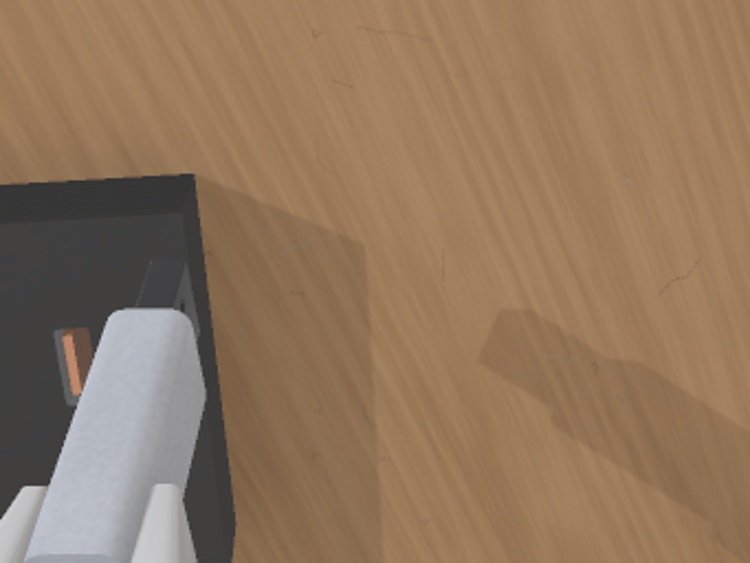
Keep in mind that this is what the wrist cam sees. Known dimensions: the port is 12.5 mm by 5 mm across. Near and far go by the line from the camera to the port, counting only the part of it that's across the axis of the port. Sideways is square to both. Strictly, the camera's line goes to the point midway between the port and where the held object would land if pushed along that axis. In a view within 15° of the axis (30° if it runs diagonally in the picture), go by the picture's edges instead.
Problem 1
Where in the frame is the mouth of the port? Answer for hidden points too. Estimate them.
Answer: (77, 367)
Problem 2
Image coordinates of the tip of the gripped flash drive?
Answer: (176, 295)
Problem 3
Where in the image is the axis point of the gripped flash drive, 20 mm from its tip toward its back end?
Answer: (145, 403)
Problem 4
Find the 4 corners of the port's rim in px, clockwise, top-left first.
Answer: (52, 329), (88, 327), (101, 403), (66, 406)
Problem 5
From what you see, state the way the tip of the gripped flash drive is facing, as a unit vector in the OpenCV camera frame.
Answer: [0.00, -0.62, 0.79]
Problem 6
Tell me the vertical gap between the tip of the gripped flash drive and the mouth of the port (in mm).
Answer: 15.1
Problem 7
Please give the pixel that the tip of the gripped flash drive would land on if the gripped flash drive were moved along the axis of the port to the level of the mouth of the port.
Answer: (187, 252)
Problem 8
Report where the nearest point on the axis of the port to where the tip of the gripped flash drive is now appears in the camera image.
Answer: (56, 419)
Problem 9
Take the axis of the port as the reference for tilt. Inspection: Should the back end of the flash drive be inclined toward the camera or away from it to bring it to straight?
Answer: The back end should be inclined 16° toward the camera.
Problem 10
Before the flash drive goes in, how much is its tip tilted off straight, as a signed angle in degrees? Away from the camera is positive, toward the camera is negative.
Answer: -16°
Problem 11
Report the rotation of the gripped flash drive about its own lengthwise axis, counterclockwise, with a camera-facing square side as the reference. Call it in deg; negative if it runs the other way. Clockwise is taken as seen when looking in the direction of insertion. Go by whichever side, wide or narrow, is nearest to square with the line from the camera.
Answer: 21
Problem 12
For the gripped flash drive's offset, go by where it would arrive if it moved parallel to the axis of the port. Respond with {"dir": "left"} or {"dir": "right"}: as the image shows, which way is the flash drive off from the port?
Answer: {"dir": "right"}
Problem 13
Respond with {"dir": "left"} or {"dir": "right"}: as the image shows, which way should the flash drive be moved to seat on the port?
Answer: {"dir": "left"}
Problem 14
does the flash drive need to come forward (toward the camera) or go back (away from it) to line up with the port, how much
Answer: back, 22.6 mm
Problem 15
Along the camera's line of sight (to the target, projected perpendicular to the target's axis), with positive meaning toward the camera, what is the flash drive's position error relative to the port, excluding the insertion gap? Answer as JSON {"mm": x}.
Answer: {"mm": 22.6}
